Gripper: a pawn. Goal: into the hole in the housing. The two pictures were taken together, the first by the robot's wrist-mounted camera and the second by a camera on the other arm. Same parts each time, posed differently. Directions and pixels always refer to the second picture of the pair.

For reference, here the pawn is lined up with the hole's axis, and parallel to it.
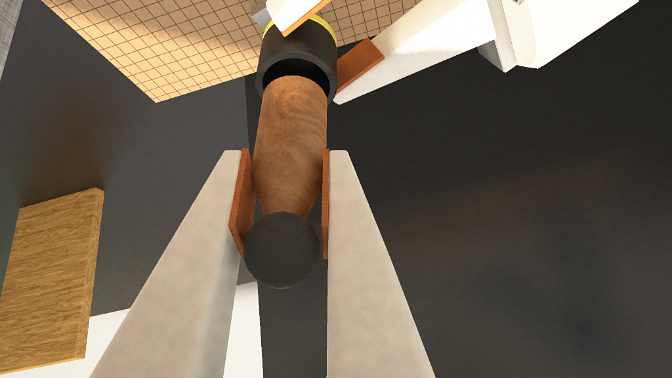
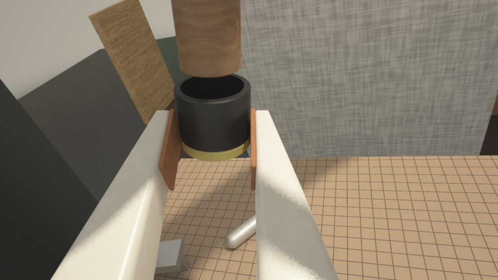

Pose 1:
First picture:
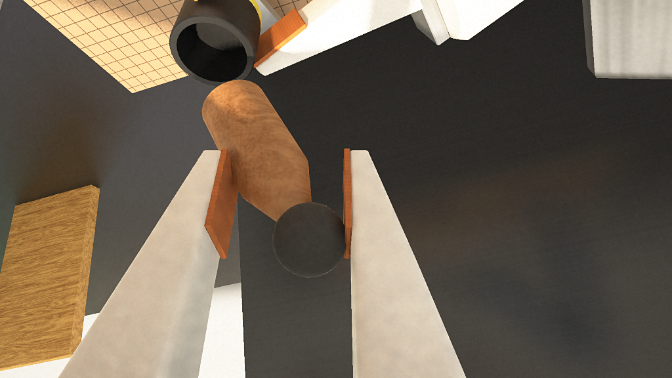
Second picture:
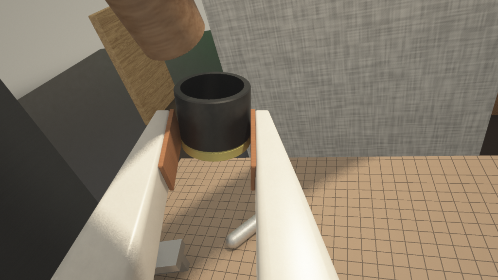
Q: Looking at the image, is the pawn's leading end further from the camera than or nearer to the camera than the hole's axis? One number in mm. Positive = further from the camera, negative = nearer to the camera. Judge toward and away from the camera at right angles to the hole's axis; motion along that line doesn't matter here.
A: -1.8
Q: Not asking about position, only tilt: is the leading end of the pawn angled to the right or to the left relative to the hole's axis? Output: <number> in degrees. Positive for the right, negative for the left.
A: +19.1
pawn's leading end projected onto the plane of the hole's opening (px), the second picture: x=181, y=89
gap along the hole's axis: 17.5 mm

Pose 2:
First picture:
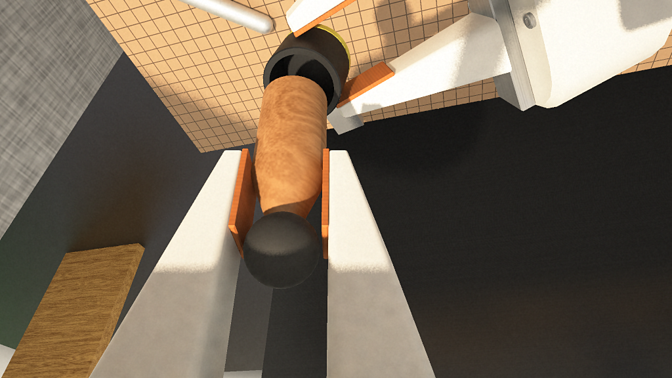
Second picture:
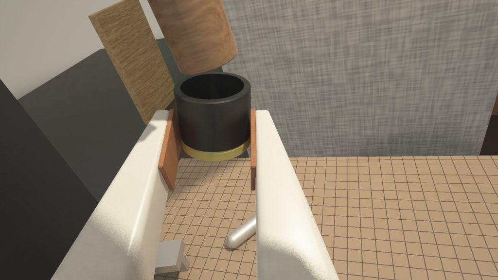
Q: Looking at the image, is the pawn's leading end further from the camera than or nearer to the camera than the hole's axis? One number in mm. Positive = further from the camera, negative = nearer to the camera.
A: +0.4
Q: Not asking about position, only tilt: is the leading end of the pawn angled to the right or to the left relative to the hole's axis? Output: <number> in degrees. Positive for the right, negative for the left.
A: +16.5
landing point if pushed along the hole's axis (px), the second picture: x=210, y=84
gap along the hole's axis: 8.6 mm
